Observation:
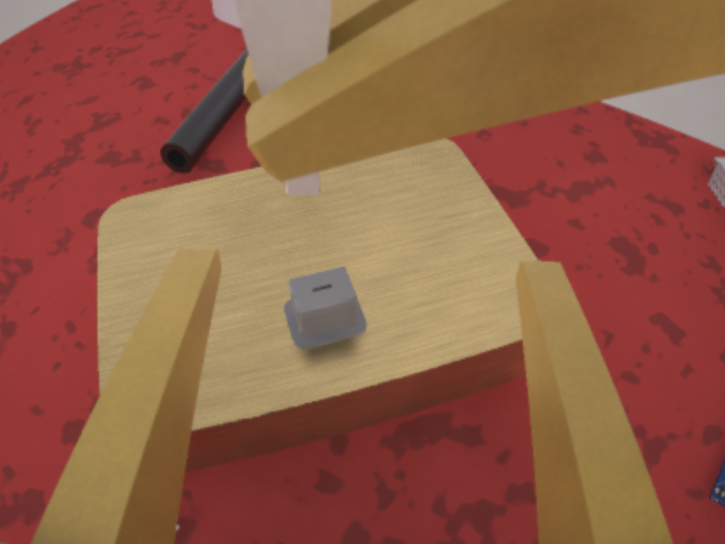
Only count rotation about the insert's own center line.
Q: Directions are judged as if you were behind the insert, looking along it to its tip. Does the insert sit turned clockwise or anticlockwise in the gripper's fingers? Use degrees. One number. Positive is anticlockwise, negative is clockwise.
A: -10

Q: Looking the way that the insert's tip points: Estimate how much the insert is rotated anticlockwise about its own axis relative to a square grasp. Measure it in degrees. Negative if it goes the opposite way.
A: -10
